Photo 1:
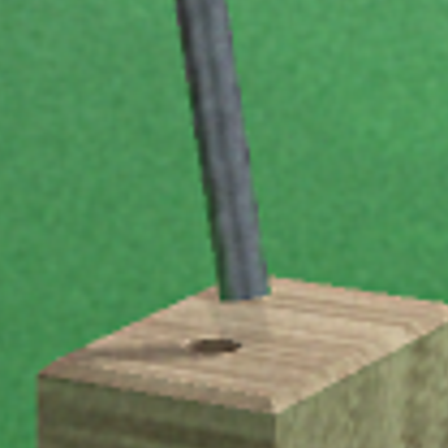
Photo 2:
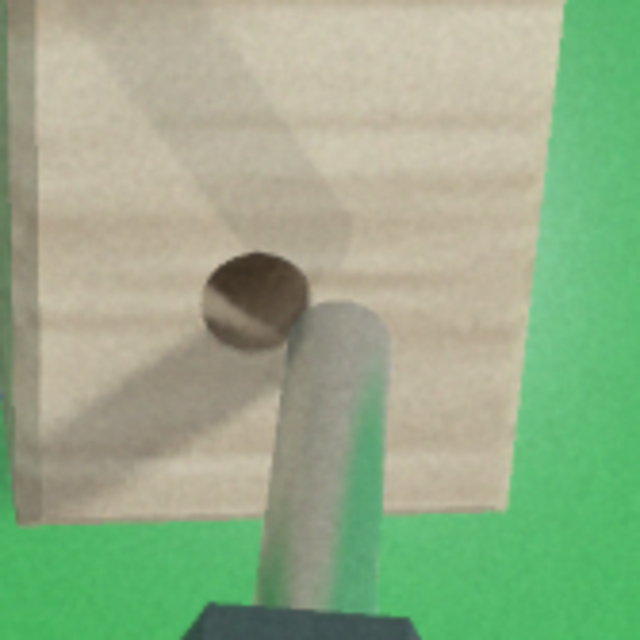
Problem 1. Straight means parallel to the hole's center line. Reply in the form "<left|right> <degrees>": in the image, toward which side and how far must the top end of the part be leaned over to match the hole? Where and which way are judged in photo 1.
right 9.4
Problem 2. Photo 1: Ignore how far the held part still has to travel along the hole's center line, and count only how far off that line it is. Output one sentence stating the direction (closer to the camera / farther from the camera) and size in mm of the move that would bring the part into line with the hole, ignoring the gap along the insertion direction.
Move it 1.8 mm farther from the camera.
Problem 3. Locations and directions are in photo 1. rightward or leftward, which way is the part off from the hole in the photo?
rightward
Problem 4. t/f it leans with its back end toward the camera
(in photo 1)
false
